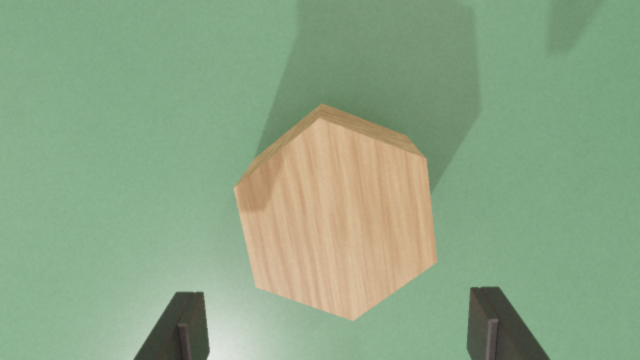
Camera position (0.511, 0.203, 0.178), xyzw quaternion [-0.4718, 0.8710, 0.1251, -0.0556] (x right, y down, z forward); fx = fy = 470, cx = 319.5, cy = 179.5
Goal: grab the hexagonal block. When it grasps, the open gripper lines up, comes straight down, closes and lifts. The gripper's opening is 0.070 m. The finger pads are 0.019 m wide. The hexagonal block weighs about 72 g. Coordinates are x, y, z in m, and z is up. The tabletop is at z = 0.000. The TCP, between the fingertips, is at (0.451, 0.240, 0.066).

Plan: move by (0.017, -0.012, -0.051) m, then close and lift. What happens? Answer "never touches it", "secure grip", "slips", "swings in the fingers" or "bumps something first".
secure grip

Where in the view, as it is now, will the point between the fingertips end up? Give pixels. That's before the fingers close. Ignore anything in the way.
(338, 190)

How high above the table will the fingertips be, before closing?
0.016 m

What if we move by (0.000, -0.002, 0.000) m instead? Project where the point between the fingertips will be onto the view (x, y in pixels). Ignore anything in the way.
(343, 315)

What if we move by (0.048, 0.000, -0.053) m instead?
(261, 136)
